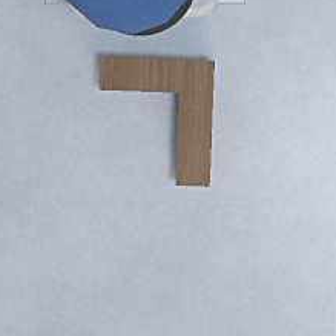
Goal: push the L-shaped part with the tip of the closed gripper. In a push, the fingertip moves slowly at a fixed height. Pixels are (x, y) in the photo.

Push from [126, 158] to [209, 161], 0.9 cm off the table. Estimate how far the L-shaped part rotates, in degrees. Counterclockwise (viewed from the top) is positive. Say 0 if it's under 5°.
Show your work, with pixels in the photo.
In the photo, it goes mostly right.
The center of mass is at [174, 103].
The push's line passes below the center of mass.
Pushing right, below the center of mass, turns it counterclockwise.
Answer: 29
